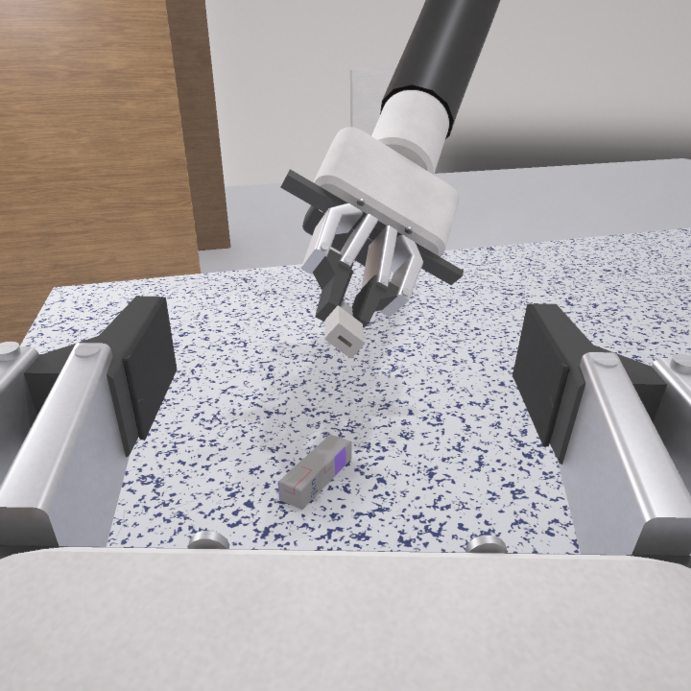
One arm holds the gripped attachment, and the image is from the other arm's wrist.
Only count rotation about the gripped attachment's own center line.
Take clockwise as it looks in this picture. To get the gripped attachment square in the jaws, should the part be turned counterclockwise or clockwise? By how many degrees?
10 deg counterclockwise
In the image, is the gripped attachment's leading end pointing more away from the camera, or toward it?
Toward
